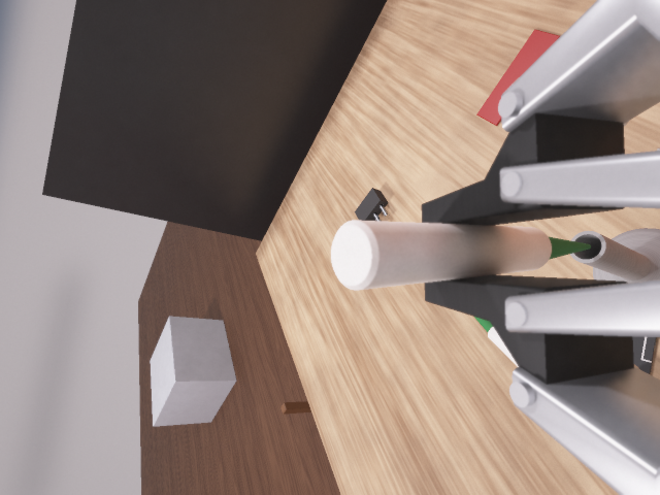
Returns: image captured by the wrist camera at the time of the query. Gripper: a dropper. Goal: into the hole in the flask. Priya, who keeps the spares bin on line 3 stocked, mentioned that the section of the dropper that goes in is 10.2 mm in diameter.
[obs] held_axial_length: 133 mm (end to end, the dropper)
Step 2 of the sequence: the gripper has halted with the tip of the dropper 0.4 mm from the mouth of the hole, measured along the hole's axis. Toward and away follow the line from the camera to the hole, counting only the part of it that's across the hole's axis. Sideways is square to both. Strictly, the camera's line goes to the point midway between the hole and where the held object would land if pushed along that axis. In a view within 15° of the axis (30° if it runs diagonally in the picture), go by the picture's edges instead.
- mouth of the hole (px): [586, 246]
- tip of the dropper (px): [588, 246]
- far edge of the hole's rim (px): [574, 241]
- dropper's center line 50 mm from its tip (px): [533, 248]
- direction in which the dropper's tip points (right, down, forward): [0.79, -0.02, 0.61]
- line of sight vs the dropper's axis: 18°
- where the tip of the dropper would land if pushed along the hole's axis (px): [588, 246]
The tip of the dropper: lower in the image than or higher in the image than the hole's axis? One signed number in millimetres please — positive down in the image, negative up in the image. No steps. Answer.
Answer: -0.4
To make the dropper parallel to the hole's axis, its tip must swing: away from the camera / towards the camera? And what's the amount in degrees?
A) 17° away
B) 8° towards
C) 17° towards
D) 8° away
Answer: B
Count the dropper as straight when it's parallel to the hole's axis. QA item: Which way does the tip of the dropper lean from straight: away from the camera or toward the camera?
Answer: The tip leans 8° away from the camera.
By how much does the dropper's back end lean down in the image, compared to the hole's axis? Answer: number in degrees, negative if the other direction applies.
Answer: +9
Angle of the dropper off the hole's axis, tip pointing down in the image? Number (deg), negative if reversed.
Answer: -9
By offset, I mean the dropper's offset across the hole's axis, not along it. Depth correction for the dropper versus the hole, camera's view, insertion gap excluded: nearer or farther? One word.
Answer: farther
